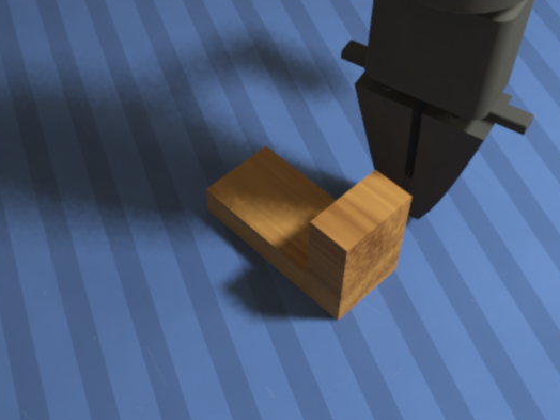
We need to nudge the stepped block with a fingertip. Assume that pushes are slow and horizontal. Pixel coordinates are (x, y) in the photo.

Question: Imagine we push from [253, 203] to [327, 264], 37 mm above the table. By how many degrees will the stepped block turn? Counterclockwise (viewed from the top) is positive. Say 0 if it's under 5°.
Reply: 18
